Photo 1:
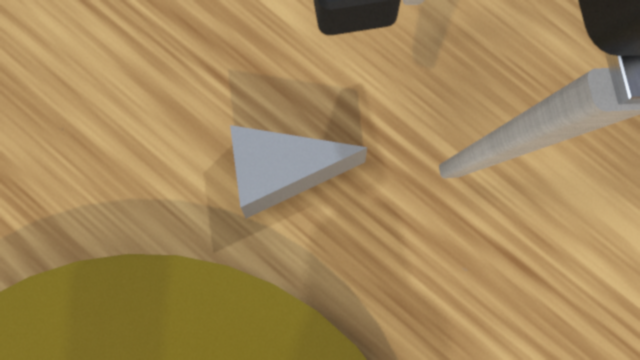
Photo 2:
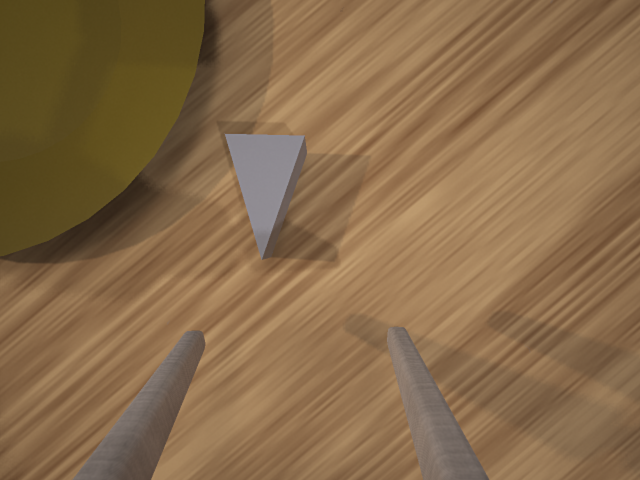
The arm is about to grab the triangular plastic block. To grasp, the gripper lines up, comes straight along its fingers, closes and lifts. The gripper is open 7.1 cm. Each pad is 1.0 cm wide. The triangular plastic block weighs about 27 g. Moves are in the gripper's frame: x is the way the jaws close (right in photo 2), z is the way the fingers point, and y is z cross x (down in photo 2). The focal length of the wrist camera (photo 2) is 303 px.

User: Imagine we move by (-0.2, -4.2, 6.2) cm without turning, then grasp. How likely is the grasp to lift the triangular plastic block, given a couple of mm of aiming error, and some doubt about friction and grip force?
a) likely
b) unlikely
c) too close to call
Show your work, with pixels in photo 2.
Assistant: Open fingertips: (226, 190) and (364, 187)
Their height above the table: 1.1 cm
Way in: clear.
The fingers overlap it by 2.0 cm from their tips.
Width at the pads: 2.3 cm
Once gripped, the pads press on it about 20° from head-on.
Weight: about 27 g
Center of mass: (268, 182)
The pads can hold that.
Answer: a
